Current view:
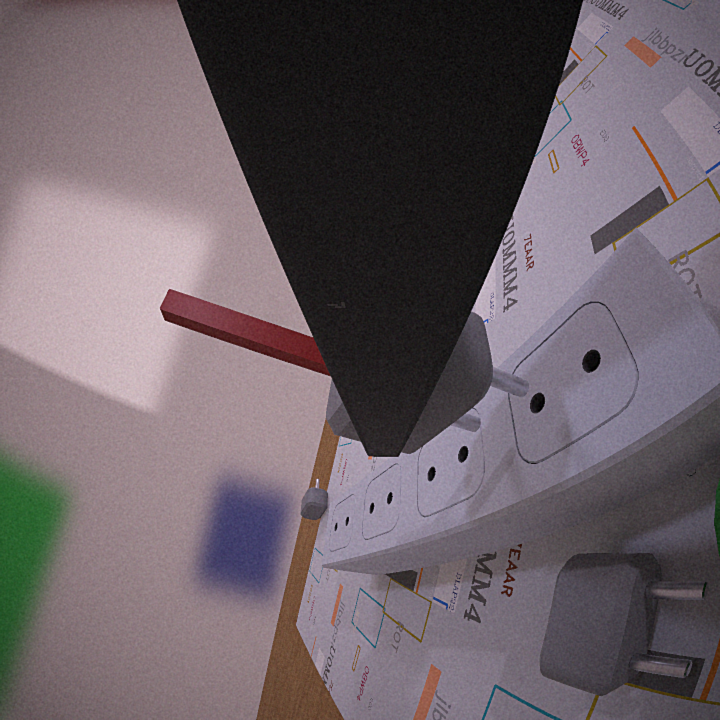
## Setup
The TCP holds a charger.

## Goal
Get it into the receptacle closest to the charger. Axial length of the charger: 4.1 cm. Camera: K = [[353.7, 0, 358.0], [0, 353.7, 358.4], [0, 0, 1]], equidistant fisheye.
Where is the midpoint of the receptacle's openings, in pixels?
(563, 383)
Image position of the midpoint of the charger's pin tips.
(499, 408)
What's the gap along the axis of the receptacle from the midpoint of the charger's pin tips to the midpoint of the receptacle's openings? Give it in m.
0.008 m
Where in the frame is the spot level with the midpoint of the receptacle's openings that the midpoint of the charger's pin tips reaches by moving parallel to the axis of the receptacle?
(521, 415)
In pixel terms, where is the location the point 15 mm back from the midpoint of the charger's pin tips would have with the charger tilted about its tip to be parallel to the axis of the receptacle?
(452, 392)
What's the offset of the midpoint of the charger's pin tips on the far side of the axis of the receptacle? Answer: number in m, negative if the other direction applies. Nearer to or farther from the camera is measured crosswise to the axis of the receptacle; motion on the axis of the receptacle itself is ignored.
0.011
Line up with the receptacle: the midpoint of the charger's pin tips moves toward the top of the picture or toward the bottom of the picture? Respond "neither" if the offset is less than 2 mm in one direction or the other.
Up
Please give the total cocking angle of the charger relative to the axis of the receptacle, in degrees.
0.4 degrees
